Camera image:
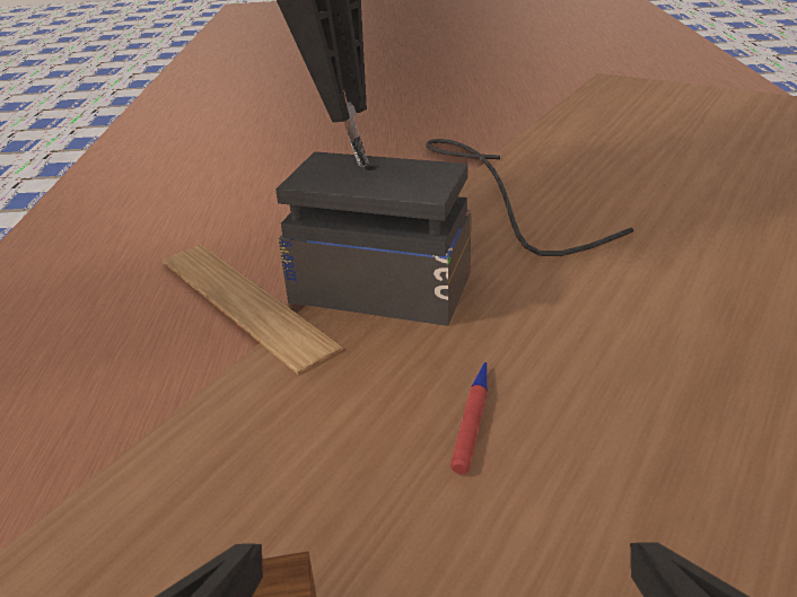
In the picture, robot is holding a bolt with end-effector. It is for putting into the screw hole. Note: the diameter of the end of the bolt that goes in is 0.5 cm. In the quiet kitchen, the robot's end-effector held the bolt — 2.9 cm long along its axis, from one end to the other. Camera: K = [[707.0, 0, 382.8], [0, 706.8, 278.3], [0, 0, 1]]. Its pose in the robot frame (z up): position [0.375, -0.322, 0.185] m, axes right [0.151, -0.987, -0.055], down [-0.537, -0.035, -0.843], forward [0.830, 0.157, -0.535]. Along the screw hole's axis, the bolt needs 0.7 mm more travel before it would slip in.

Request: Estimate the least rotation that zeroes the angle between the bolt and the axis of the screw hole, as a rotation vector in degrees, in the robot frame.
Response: [12, 6, 0]

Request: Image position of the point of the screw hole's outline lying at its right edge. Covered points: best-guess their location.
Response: [378, 166]

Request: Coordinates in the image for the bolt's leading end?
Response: [363, 164]

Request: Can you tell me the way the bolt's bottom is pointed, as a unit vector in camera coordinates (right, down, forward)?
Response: [0.28, 0.77, 0.57]

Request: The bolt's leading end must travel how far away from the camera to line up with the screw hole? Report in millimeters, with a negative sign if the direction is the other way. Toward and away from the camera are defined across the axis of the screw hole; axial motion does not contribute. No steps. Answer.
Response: -2

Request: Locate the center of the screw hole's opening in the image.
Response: [371, 167]

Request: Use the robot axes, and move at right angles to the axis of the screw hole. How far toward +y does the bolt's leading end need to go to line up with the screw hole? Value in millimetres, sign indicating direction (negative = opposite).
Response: -4

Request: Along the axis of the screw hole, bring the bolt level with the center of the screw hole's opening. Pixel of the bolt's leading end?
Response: [363, 165]

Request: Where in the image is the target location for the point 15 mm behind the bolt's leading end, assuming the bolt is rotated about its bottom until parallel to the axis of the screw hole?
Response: [361, 132]

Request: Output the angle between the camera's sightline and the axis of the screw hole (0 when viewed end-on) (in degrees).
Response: 67

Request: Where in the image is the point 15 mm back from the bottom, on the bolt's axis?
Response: [353, 134]

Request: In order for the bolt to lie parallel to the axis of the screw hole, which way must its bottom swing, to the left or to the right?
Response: left

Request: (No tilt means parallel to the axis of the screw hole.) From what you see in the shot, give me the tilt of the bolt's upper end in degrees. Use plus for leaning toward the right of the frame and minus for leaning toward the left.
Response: -13°

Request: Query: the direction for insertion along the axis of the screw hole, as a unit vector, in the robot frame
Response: [0.00, 0.00, -1.00]

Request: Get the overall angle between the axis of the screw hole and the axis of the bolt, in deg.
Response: 14

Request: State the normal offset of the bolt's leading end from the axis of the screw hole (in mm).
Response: 4
